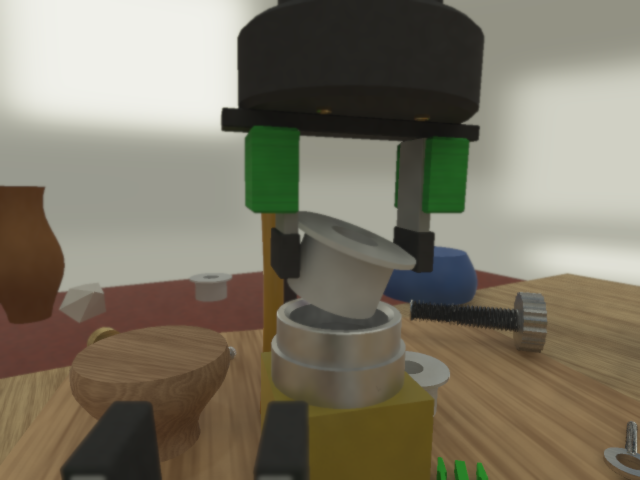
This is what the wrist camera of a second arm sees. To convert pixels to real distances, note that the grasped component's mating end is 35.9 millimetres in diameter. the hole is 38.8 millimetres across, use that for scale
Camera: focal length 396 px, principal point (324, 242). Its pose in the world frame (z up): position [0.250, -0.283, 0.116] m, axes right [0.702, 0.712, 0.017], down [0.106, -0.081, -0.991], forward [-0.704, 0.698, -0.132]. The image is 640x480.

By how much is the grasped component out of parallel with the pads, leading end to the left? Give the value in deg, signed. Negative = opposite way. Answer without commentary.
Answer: 17

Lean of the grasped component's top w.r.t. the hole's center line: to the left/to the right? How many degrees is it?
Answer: Right, 20 deg

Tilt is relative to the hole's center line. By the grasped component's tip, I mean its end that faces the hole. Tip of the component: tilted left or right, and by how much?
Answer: Left by 20°

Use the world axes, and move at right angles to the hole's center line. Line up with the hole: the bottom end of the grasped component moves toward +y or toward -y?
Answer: +y

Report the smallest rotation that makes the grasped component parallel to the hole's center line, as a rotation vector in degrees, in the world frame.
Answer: [10, -18, 0]

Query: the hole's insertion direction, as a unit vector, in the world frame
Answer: [0.00, 0.00, -1.00]

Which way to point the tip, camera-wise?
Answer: Toward the camera.

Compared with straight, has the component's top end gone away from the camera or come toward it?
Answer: Toward

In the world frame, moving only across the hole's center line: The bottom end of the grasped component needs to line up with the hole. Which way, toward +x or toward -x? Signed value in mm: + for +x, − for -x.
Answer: 1.5

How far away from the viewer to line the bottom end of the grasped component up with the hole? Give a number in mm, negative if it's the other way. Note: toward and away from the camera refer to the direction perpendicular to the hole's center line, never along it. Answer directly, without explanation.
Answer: 1.1
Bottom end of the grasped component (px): (331, 294)
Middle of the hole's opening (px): (338, 311)
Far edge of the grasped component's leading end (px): (333, 279)
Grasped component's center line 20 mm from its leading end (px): (350, 247)
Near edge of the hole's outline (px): (339, 328)
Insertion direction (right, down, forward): [-0.02, 0.99, 0.13]
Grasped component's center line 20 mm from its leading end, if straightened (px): (332, 242)
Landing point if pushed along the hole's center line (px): (330, 311)
